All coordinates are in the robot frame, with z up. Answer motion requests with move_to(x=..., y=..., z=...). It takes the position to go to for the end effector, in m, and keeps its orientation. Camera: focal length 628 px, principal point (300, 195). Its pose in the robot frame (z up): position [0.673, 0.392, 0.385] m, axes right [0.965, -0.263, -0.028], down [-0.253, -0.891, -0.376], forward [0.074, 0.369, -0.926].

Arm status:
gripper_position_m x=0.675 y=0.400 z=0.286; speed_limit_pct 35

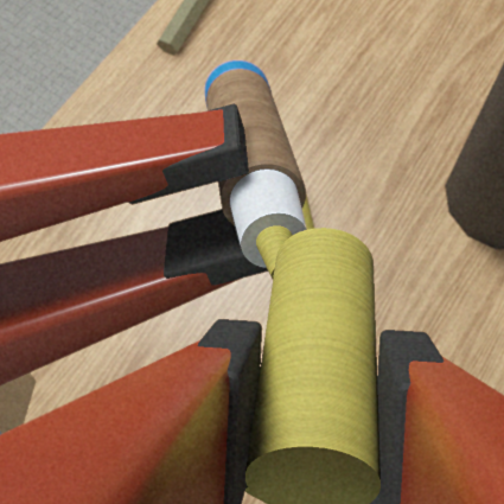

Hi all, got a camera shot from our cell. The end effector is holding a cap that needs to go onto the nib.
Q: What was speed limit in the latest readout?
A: 35%
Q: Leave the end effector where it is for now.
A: move_to(x=0.675, y=0.400, z=0.286)
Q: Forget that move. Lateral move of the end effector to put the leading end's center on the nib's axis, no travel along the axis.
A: move_to(x=0.667, y=0.399, z=0.284)
